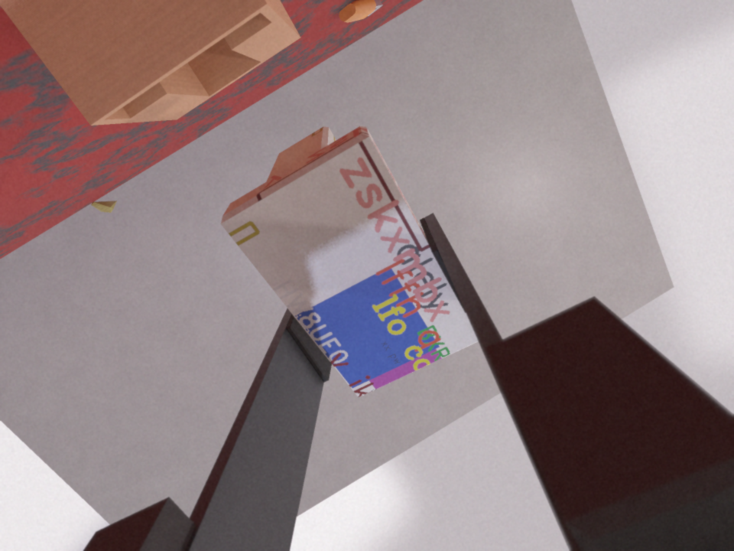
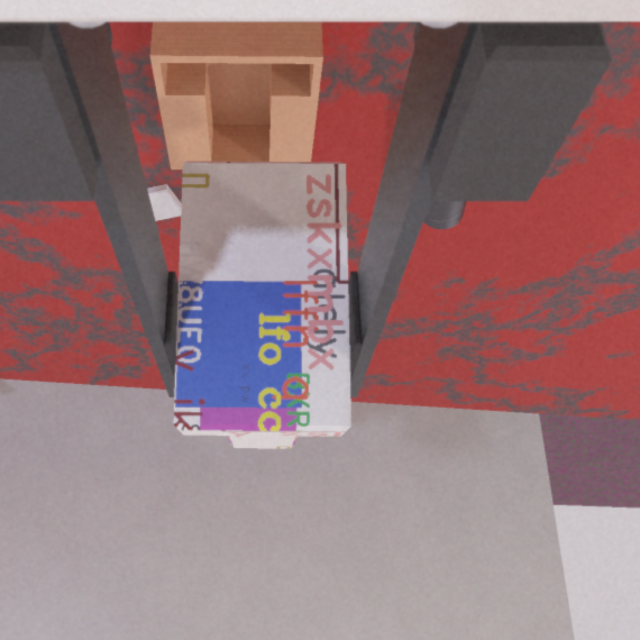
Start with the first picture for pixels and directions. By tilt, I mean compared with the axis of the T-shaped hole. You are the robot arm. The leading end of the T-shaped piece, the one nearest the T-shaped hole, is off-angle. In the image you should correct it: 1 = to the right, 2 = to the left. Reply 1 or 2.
1
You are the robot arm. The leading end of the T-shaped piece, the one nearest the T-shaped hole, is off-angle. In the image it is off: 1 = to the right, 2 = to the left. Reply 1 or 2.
2
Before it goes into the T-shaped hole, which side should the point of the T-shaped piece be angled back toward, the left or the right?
It should be angled back toward the right.
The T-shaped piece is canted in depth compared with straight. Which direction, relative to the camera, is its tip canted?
Toward the camera
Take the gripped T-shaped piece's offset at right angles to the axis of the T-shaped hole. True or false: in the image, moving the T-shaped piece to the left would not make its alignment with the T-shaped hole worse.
True
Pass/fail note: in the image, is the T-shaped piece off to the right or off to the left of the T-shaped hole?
Off to the right
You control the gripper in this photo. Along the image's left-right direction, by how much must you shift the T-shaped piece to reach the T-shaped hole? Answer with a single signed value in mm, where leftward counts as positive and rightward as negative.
+8 mm
